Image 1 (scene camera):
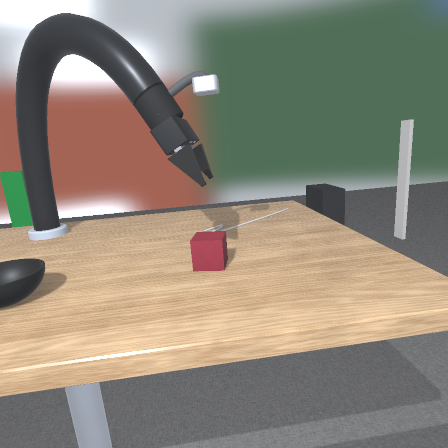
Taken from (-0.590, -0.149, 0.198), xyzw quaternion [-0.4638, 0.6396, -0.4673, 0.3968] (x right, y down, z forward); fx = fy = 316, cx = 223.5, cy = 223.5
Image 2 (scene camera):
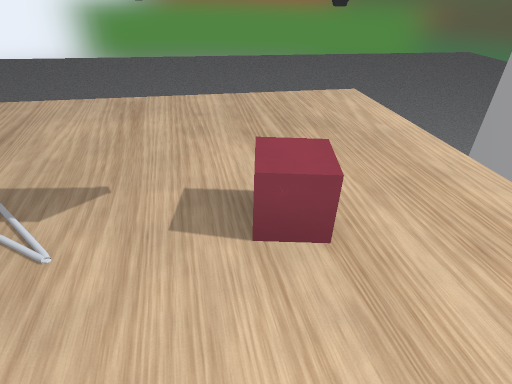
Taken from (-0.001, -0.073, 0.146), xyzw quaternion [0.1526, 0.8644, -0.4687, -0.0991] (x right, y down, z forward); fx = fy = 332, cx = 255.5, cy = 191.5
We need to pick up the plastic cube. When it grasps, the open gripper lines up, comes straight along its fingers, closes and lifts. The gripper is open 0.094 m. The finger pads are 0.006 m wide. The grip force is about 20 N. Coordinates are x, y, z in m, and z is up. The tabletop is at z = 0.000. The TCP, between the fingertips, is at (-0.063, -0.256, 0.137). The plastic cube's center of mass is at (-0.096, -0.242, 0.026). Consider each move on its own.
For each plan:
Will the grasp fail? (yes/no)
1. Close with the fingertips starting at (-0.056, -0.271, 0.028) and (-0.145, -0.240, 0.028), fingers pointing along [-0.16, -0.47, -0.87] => no
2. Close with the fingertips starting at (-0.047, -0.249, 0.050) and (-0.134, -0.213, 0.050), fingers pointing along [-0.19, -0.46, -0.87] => no
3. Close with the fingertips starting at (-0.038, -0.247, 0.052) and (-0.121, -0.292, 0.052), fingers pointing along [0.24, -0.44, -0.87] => yes
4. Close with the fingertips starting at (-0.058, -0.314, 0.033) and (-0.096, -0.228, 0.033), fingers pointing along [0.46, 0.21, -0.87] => yes
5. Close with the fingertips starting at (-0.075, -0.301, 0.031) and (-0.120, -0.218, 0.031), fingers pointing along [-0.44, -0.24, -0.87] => yes
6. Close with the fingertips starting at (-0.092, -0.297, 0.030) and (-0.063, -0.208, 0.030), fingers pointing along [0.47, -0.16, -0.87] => no
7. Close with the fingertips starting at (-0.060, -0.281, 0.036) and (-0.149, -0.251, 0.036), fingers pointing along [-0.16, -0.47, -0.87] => no
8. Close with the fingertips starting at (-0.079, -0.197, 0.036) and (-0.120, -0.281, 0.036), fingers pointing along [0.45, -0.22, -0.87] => no
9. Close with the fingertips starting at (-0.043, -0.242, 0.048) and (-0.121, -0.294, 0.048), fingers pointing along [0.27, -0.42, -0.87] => yes
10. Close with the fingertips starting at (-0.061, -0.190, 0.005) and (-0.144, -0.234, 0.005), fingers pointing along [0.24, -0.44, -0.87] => yes
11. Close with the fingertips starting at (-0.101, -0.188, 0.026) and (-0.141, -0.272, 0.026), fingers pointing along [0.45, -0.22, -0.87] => yes
